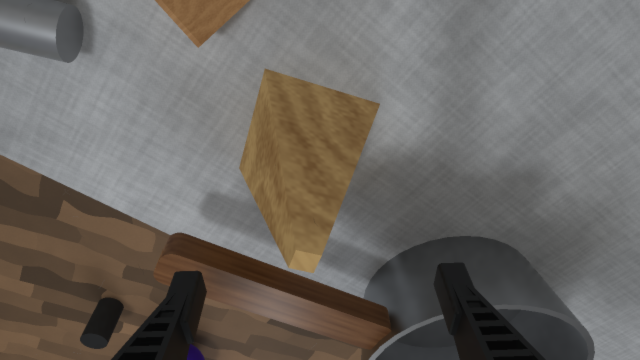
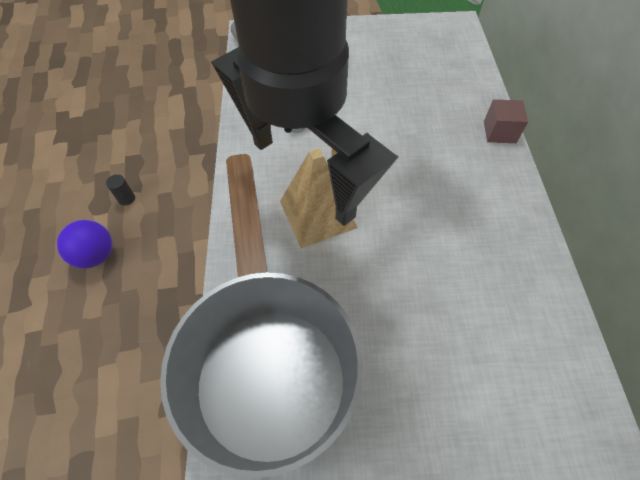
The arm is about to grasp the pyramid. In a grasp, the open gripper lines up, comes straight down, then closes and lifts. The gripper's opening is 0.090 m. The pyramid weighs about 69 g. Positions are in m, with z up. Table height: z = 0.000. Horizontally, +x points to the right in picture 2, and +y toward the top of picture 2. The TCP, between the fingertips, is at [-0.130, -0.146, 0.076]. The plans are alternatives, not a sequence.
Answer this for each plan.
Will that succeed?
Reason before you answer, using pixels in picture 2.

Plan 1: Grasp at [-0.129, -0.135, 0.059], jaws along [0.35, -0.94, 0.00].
Open fingertips: [287, 144] and [323, 223]
Their height above the table: 0.059 m
Way in: clear.
The fingers overlap it by 0.020 m from their tips.
Width at the pads: 0.024 m
Once gripped, the pads press on it about 15° from head-on.
Weight: about 69 g
Center of mass: [317, 198], 0.010 m horizontally from the middle of where it's gripped
The pads can hold that.
Answer: Yes.

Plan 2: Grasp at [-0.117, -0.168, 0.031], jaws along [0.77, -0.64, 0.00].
Open fingertips: [280, 204] and [360, 260]
Their height above the table: 0.031 m
Way in: clear.
The fingers overlap it by 0.009 m from their tips.
They only catch its edge, so the first finger pushes it aside.
Answer: No.

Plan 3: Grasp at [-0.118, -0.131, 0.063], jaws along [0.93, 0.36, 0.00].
Open fingertips: [266, 189] and [366, 159]
Their height above the table: 0.063 m
Way in: clear.
The fingers overlap it by 0.023 m from their tips.
Width at the pads: 0.021 m
Once gripped, the pads press on it about 15° from head-on.
Weight: about 69 g
Center of mass: [317, 198], 0.003 m horizontally from the middle of where it's gripped
The pads can hold that.
Answer: Yes.

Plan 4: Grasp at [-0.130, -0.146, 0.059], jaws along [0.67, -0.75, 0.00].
Open fingertips: [269, 160] and [340, 225]
Their height above the table: 0.059 m
Way in: clear.
The fingers overlap it by 0.002 m from their tips.
They meet a corner or a slope.
That's too steep for friction to hold.
Answer: No.

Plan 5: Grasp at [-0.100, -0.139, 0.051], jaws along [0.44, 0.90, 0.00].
Open fingertips: [315, 231] and [359, 155]
Their height above the table: 0.051 m
Way in: clear.
The fingers overlap it by 0.010 m from their tips.
They meet a corner or a slope.
That's too steep for friction to hold.
Answer: No.

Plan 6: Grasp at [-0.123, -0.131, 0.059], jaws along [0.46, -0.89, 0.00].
Open fingertips: [289, 142] and [336, 216]
Their height above the table: 0.059 m
Way in: clear.
The fingers overlap it by 0.027 m from their tips.
Width at the pads: 0.024 m
Once gripped, the pads press on it about 15° from head-on.
Weight: about 69 g
Center of mass: [317, 198], 0.005 m horizontally from the middle of where it's gripped
The pads can hold that.
Answer: Yes.

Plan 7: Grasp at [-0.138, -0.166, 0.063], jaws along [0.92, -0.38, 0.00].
Open fingertips: [243, 192] and [345, 227]
Their height above the table: 0.063 m
Way in: clear.
Between the pads: nothing. They close 0.021 m to the side of it.
Answer: No.
